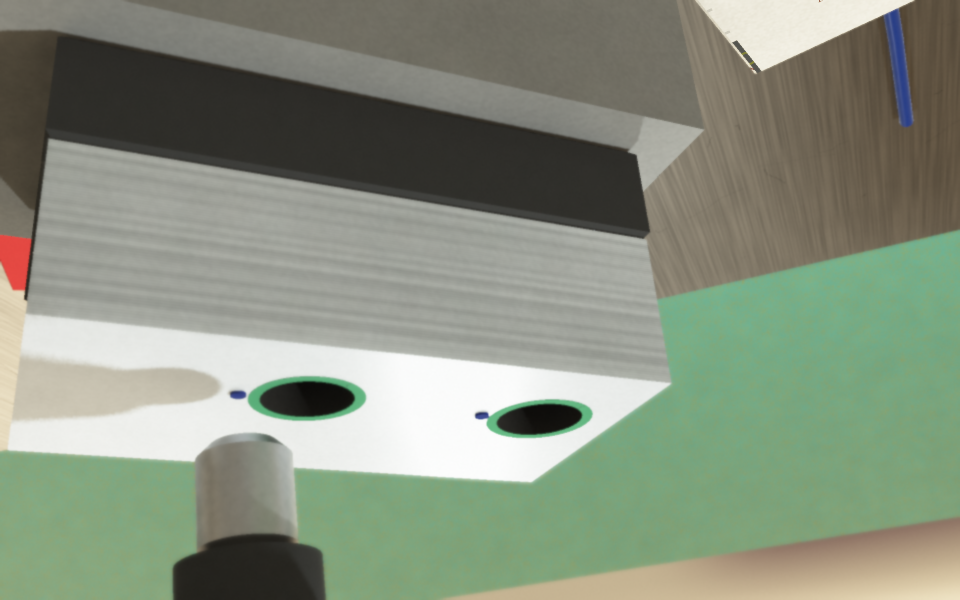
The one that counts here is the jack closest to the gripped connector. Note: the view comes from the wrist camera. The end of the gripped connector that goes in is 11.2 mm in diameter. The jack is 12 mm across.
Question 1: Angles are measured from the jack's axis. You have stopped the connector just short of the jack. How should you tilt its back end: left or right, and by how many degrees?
Left, 3.6°
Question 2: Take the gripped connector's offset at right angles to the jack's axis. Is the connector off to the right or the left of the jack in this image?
The left
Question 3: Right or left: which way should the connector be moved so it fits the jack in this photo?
right
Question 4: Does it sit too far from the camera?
No.
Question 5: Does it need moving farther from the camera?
Yes.
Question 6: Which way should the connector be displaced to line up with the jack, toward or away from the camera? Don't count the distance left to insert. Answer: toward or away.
away
